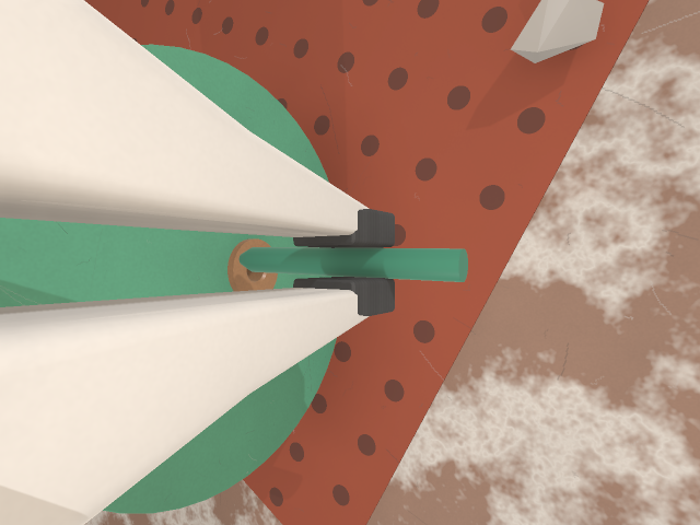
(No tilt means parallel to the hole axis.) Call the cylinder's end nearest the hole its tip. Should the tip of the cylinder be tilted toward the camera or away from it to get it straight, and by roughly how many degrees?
Away from the camera, 2°
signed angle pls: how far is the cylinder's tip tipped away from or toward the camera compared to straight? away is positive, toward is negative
-2°
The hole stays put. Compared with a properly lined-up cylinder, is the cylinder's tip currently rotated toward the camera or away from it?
The tip is rotated 2° toward the camera.
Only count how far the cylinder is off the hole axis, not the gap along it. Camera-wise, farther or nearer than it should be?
Nearer
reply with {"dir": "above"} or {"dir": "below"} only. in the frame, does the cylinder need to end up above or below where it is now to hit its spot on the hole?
{"dir": "below"}
